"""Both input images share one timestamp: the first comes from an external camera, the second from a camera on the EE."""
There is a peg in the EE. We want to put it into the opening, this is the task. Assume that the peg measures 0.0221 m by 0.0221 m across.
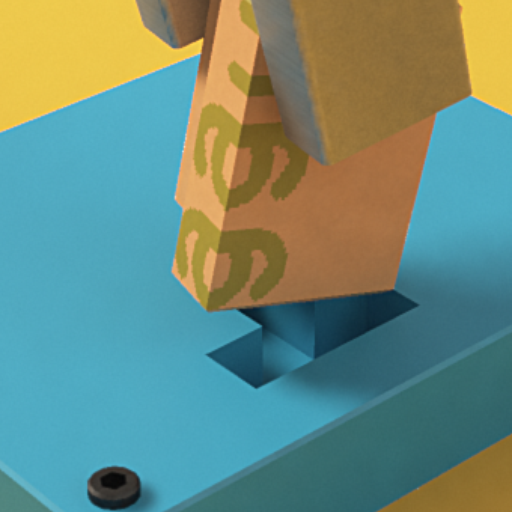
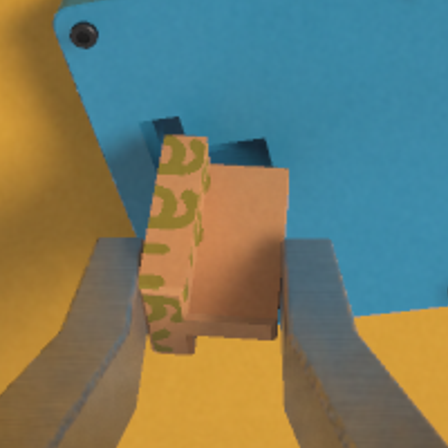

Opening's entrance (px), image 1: (267, 300)
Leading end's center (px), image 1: (249, 253)
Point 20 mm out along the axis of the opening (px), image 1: (266, 131)
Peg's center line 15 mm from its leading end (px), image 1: (275, 124)
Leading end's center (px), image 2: (229, 173)
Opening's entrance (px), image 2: (211, 160)
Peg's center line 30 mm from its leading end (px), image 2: (211, 314)
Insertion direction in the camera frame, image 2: [0.06, -0.64, 0.76]
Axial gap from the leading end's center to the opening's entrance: 4 mm
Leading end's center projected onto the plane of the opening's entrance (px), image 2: (231, 160)
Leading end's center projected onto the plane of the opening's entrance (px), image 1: (249, 283)
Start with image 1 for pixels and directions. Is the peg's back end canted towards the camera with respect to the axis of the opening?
No
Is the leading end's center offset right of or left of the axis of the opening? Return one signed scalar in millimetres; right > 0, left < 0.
-2
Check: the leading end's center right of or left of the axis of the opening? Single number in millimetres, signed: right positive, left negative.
-2
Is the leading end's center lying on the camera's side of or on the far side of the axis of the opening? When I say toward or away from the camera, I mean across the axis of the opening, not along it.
Far side
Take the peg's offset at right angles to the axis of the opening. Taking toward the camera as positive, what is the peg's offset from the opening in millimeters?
-3 mm
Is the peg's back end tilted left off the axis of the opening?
No
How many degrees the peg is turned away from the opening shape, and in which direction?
12.5° clockwise
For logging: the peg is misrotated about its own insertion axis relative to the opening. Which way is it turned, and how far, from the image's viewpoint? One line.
clockwise 12.5 degrees
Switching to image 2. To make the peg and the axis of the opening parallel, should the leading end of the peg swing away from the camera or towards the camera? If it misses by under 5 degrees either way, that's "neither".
Away
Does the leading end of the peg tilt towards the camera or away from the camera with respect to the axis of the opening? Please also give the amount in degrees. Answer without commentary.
Towards, 11.7 degrees
